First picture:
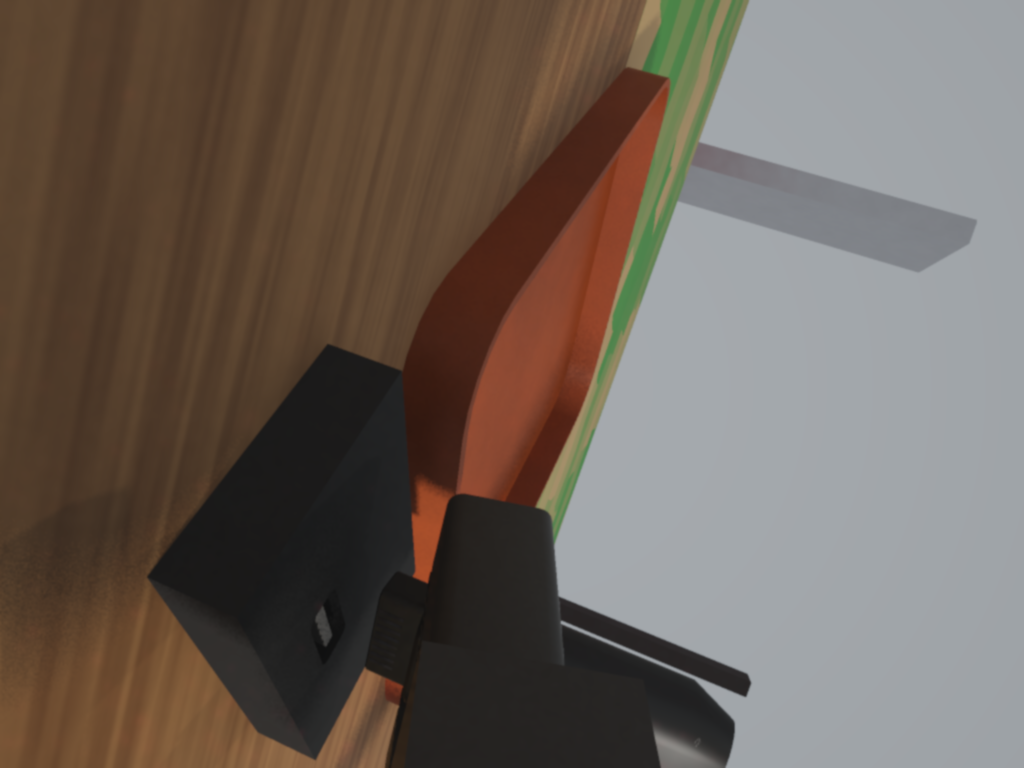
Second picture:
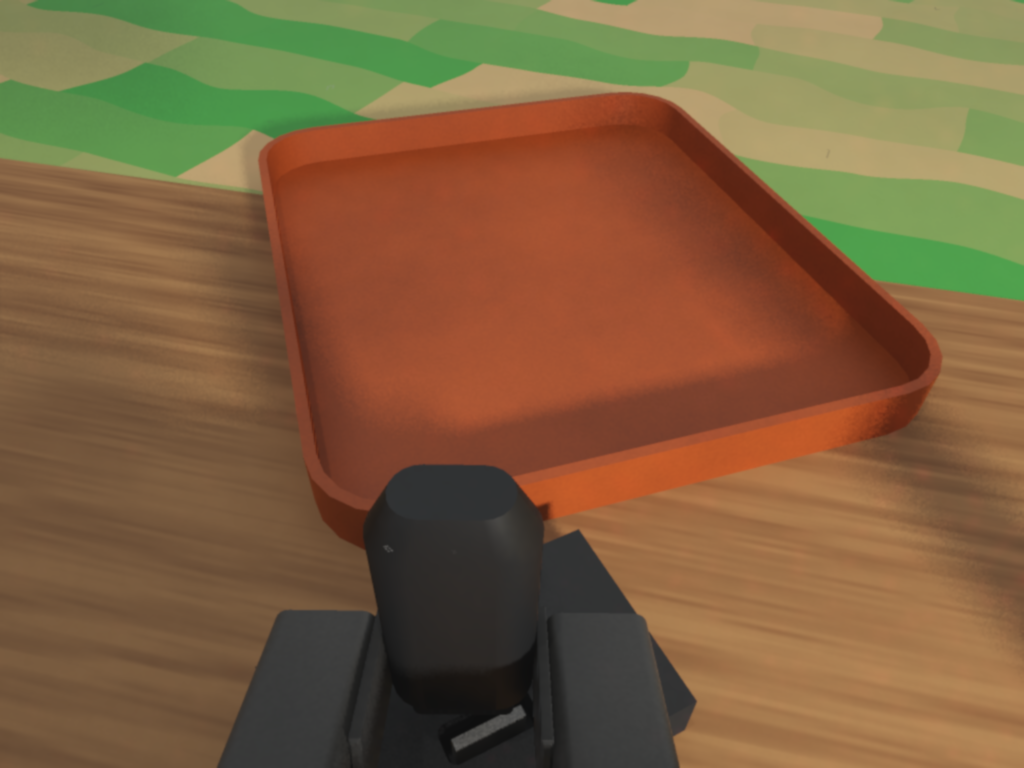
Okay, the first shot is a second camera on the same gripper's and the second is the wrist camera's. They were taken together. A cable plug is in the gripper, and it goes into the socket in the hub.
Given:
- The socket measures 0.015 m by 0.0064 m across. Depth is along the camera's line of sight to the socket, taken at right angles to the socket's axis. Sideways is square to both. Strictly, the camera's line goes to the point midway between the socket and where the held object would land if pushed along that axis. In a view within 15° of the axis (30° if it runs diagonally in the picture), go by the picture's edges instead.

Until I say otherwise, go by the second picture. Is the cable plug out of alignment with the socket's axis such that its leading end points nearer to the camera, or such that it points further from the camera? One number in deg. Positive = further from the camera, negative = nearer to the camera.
0
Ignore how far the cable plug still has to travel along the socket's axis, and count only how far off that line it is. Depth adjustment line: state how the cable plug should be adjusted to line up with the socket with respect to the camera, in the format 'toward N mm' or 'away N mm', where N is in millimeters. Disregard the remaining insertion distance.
toward 2 mm
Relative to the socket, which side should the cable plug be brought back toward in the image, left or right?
Right
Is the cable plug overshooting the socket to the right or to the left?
left
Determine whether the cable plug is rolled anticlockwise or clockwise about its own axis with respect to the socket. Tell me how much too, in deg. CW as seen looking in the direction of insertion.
27 degrees clockwise
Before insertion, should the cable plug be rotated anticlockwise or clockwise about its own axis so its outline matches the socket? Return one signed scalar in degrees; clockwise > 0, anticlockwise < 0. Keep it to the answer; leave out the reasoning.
-27
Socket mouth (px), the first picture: [329, 627]
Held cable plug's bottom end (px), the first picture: [381, 619]
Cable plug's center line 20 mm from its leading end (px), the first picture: [516, 679]
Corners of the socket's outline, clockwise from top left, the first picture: [334, 585], [346, 627], [323, 667], [309, 628]
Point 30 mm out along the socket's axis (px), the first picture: [530, 717]
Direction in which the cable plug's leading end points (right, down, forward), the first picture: [-0.92, -0.33, 0.19]
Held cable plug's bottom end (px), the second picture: [464, 694]
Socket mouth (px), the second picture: [489, 725]
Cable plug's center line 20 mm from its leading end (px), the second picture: [459, 625]
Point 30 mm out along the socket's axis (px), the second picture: [488, 623]
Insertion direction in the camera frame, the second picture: [-0.02, 0.72, 0.69]
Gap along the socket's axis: 7 mm
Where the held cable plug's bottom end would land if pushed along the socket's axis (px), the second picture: [465, 714]
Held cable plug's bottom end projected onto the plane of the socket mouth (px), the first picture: [338, 601]
